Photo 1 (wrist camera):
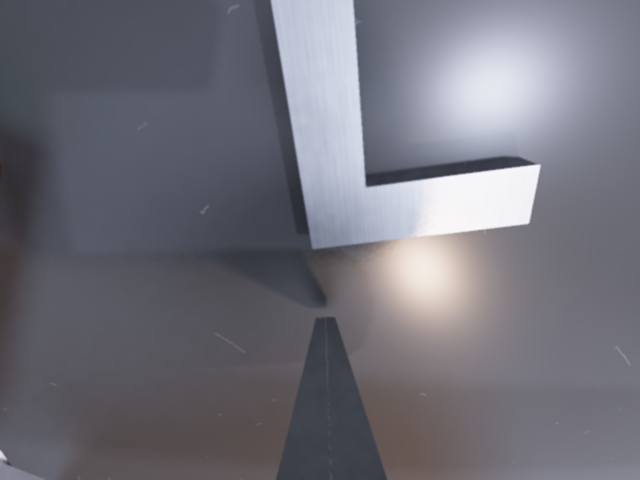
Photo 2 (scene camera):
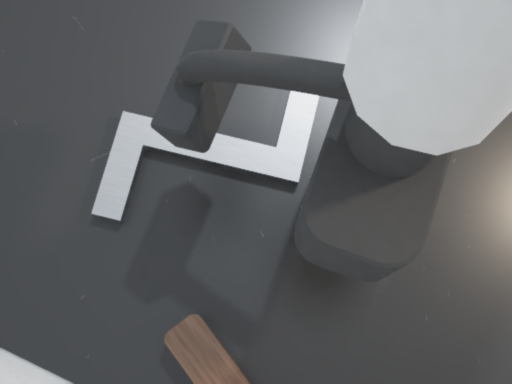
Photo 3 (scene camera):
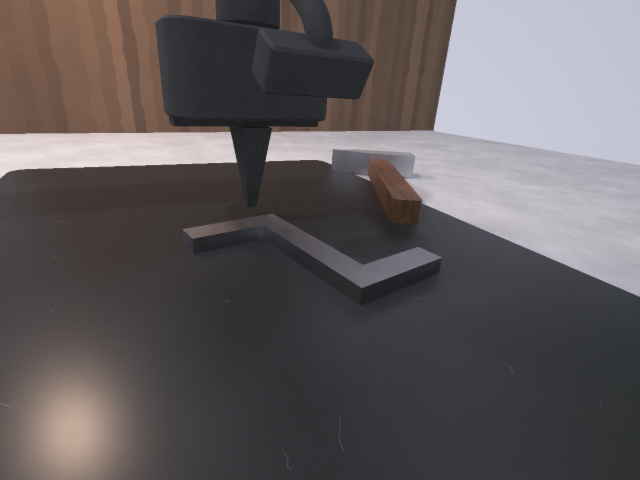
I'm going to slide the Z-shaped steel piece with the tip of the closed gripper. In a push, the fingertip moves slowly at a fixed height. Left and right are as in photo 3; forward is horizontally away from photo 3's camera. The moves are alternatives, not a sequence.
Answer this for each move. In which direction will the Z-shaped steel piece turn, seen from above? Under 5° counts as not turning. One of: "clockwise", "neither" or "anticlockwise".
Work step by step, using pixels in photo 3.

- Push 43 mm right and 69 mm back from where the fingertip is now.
Center of mass: (307, 250)
Path: (251, 206) to (298, 242)
The line of the push goes through the center of mass.
That leaves almost no lever to turn it.
Answer: neither

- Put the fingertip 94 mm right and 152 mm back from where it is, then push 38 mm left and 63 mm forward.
Center of mass: (307, 250)
Path: (401, 323) to (317, 257)
Looking along the push, its line passes 1 mm right of the center of mass.
That leaves almost no lever to turn it.
Answer: neither

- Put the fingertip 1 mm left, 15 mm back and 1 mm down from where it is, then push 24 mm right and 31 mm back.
Center of mass: (307, 250)
Path: (245, 213) to (271, 229)
Looking along the push, its line passes 1 mm right of the center of mass.
That leaves almost no lever to turn it.
Answer: neither

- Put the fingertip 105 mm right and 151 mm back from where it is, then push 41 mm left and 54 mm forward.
Center of mass: (307, 250)
Path: (425, 323) to (330, 263)
The line of the push goes through the center of mass.
That leaves almost no lever to turn it.
Answer: neither

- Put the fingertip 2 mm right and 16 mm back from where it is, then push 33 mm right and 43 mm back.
Center of mass: (307, 250)
Path: (250, 212) to (287, 235)
Looking along the push, its line passes 1 mm left of the center of mass.
That leaves almost no lever to turn it.
Answer: neither
